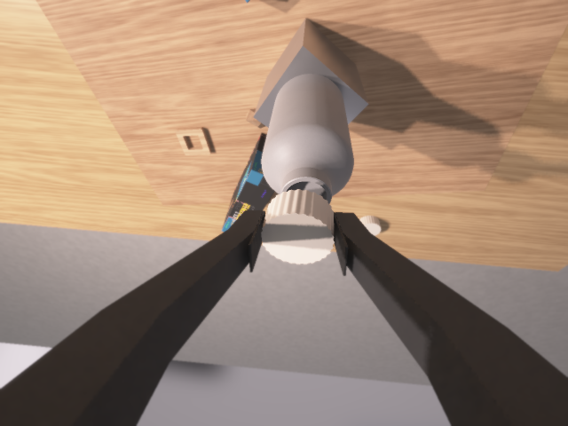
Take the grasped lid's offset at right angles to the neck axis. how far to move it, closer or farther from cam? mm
farther, 1.4 mm

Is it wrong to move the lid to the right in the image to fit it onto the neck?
No

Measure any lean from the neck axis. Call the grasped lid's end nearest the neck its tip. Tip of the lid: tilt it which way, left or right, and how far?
3° to the left

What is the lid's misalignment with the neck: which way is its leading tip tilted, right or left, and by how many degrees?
Right, 3 degrees

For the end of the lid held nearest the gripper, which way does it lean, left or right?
left

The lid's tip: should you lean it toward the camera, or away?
toward

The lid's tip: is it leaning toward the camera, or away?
away
